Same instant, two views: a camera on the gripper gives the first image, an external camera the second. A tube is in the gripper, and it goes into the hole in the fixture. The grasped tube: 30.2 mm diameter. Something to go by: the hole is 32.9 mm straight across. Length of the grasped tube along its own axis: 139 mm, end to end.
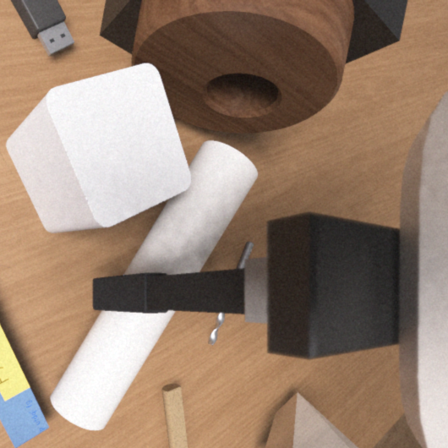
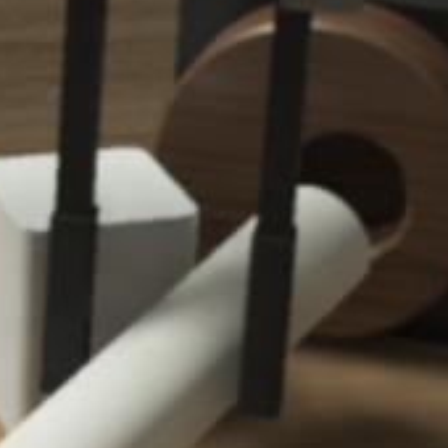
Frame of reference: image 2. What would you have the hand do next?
Tilt the tube's back end 18° to the right and 11° toward the top of the picture, pivoting on its leading end. Then guide it straight in.
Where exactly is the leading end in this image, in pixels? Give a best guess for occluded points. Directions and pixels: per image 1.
[229, 161]
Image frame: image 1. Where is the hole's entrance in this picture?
[240, 97]
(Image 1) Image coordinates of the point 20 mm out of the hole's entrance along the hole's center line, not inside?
[232, 140]
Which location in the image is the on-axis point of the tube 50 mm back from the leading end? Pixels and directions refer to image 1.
[173, 253]
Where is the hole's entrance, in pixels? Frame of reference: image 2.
[345, 197]
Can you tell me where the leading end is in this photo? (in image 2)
[319, 238]
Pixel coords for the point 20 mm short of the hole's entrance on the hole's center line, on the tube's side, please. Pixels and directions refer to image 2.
[327, 224]
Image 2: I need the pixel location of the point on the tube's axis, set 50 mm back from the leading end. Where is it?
[212, 337]
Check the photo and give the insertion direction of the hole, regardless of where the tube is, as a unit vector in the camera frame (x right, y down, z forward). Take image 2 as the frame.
[0.30, -0.36, 0.89]
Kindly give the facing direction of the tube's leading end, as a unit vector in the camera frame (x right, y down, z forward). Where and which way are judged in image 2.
[0.57, -0.47, 0.67]
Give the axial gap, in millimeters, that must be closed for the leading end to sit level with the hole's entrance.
30 mm
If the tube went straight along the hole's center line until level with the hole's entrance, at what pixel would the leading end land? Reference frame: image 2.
[345, 197]
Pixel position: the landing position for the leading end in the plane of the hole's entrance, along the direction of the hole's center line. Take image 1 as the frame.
[241, 97]
